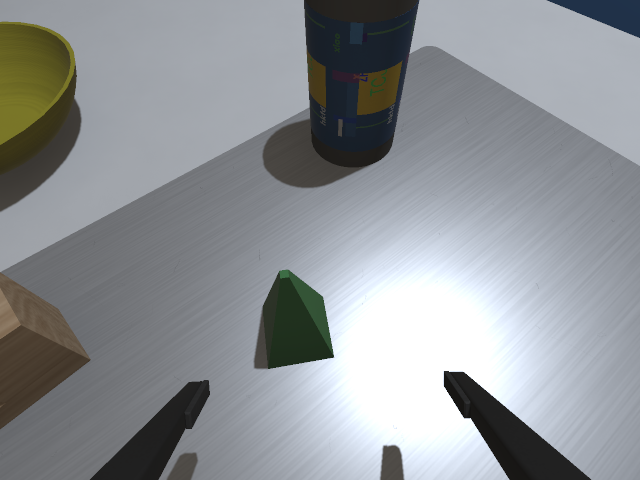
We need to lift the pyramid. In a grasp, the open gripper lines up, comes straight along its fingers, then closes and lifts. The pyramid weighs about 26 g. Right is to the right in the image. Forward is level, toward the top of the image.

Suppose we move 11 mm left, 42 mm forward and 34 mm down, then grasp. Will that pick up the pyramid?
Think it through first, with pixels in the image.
Open fingertips: (220, 309) and (387, 302)
Their height above the table: 27 mm
Way in: clear.
The fingers overlap it by 20 mm from their tips.
Width at the pads: 22 mm
Once gripped, the pads press on it about 15° from head-on.
Weight: about 26 g
Center of mass: (294, 318)
The pads can hold that.
Answer: Yes

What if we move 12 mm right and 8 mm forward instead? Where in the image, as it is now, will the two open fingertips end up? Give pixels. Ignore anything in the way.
(246, 363) and (473, 354)

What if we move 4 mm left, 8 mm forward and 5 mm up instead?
(196, 359) and (430, 350)

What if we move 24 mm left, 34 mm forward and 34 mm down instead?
(189, 325) and (360, 319)

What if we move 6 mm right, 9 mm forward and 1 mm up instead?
(228, 360) and (455, 351)

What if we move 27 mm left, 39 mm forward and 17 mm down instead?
(172, 301) and (356, 294)

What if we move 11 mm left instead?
(176, 386) and (409, 378)

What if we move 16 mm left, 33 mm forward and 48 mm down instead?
(212, 336) and (374, 330)
